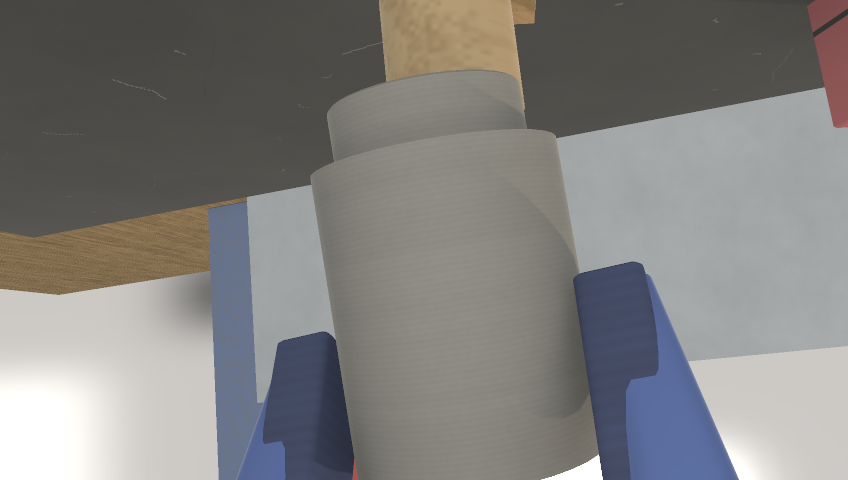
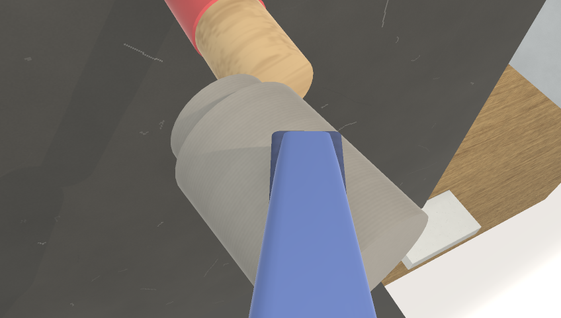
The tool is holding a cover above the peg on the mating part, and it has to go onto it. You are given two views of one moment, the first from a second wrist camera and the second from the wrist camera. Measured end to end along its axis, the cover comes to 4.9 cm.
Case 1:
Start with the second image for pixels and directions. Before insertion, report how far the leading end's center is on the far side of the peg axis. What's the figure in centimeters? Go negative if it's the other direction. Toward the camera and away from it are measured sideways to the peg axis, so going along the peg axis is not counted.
-0.56

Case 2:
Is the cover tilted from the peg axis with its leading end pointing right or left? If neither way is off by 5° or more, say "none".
left

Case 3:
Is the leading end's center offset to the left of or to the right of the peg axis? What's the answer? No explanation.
left

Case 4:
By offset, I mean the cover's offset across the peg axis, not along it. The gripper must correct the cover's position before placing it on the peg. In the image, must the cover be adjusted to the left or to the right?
To the right
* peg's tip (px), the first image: x=457, y=117
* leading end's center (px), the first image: x=422, y=100
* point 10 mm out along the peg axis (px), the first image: x=464, y=176
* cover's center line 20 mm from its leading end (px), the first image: x=446, y=243
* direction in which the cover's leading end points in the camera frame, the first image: [-0.16, -0.99, 0.05]
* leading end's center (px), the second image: x=220, y=121
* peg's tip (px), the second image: x=275, y=90
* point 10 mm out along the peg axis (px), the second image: x=295, y=117
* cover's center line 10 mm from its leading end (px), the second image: x=245, y=148
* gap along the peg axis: 0.29 cm
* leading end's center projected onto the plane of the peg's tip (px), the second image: x=215, y=113
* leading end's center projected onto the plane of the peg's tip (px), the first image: x=420, y=81

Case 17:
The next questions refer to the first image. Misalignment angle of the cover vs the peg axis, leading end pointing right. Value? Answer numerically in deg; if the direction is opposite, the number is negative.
-3

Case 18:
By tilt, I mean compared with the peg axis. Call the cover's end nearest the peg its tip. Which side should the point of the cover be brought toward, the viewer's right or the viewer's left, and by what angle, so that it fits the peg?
The viewer's right, 3°
